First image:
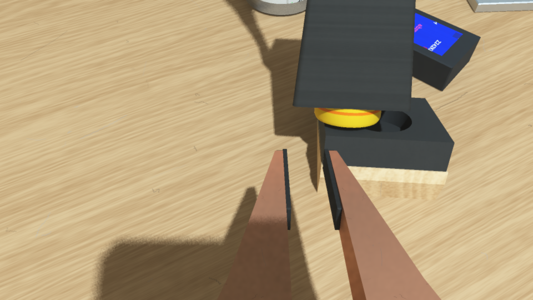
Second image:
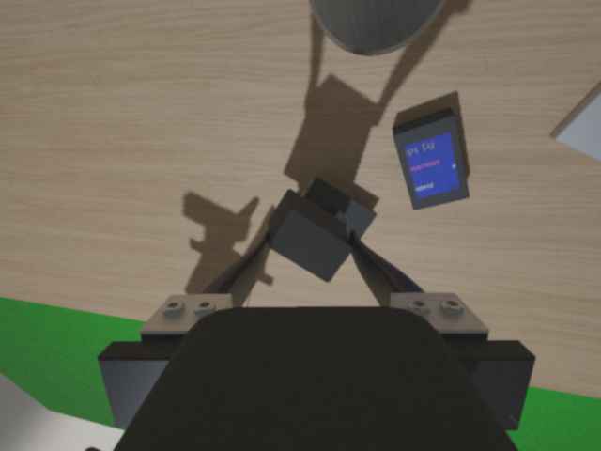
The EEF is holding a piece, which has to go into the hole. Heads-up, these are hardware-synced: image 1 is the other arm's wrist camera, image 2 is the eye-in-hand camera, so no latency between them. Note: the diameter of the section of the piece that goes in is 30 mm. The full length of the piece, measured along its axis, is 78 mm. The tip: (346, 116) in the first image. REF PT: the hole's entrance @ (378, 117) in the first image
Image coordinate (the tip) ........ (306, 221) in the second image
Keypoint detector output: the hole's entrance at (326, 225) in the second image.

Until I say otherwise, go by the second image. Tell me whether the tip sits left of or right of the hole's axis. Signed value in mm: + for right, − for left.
-15.4

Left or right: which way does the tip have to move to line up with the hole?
right

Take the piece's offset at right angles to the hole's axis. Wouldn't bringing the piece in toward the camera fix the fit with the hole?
No

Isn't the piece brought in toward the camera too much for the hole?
Yes

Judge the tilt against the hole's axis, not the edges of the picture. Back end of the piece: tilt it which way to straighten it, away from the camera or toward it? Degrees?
Away from the camera, 5.6°
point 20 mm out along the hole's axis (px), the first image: (385, 76)
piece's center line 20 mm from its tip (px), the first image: (350, 73)
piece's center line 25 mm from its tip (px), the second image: (307, 227)
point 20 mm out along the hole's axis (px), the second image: (328, 233)
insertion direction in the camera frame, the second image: [0.03, -0.28, 0.96]
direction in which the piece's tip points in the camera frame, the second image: [-0.01, -0.18, 0.98]
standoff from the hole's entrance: 1.7 mm
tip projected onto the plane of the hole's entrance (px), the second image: (306, 220)
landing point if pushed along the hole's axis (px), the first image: (346, 120)
